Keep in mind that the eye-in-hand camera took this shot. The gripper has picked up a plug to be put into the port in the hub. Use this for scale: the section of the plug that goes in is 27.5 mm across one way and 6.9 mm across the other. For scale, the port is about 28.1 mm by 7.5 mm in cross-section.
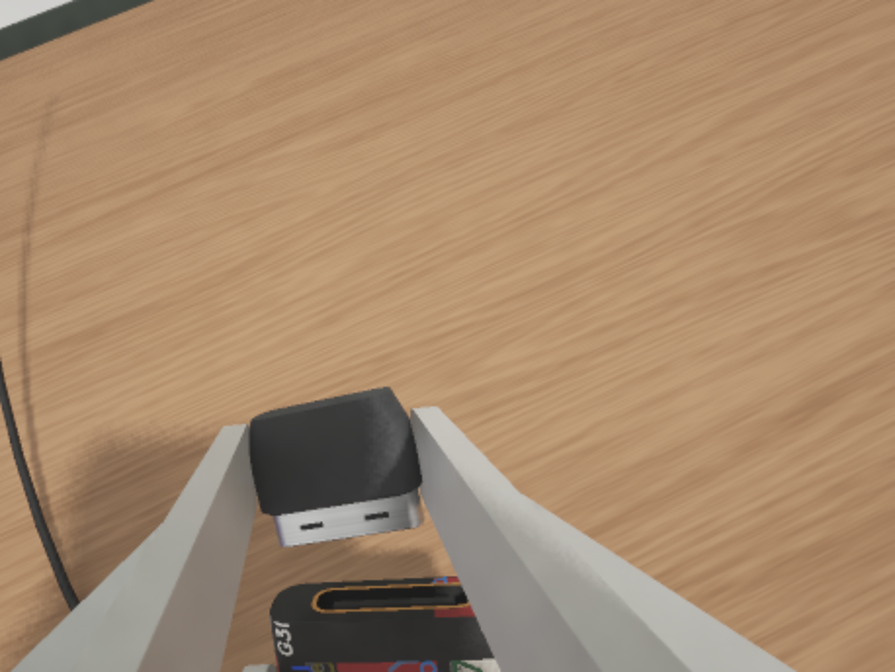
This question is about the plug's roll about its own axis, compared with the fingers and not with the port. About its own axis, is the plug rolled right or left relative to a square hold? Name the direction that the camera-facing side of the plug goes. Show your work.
Across its leading end, its midline runs from (280, 542) to (425, 520)
Square in the fingers, that would run from (278, 548) to (424, 515)
So it's rolled about 12° left
Answer: left
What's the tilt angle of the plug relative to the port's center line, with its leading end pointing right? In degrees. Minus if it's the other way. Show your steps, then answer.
Leading end at (350, 531)
20 mm back along its center line: (325, 425)
If it were straight, that would be at (335, 424)
The difference has a component of 10.3 px left
At about 5.42 px/mm, that's 10.3 / 5.42 = 1.9 mm
Its back end leans asin(1.9 / 20) = 5° that way, so its leading end points right
Answer: 5
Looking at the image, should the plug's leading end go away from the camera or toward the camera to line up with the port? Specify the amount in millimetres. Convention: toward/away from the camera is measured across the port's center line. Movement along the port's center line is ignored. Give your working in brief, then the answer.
Leading end at (350, 531), port at (392, 597)
Gap along the axis ≈ 12.7 mm
Pushed straight in, it lands at (360, 599)
Its miss has a component of 1.9 px away from the camera
Scale that way ≈ 2.69 px/mm
Offset = 1.9 / 2.69 = 0.7 mm
Answer: toward, 0.7 mm
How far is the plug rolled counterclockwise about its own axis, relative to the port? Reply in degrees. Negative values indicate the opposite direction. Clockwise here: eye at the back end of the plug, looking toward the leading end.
-3
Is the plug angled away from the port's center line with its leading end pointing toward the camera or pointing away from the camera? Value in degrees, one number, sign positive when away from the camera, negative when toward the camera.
-3
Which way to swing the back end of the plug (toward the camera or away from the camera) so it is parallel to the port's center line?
toward
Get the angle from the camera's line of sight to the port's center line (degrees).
63 deg
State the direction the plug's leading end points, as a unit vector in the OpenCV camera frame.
[0.23, 0.97, -0.04]
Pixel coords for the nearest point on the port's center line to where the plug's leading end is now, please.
(382, 529)
